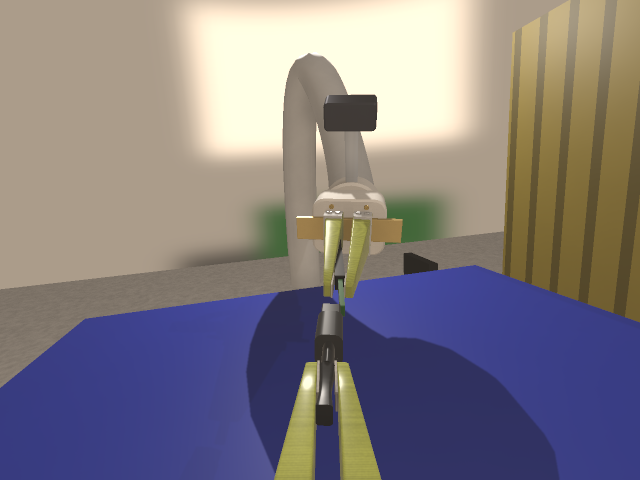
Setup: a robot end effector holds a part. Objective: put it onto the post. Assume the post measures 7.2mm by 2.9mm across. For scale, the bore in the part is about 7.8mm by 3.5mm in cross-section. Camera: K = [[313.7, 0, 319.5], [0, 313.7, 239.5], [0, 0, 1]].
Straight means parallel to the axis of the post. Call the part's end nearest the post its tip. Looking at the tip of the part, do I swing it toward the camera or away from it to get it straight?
Toward

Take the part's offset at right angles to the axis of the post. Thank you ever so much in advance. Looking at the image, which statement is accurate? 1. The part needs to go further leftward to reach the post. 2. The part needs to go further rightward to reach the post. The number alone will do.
2

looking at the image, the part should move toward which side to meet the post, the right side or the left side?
the right side

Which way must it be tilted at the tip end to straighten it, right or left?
left
